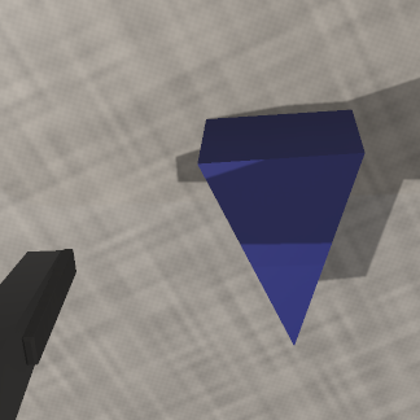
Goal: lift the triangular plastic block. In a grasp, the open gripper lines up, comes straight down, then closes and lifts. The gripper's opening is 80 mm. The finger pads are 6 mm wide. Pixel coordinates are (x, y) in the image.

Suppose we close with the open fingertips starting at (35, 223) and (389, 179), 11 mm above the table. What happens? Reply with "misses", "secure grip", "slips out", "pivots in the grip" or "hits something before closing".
secure grip
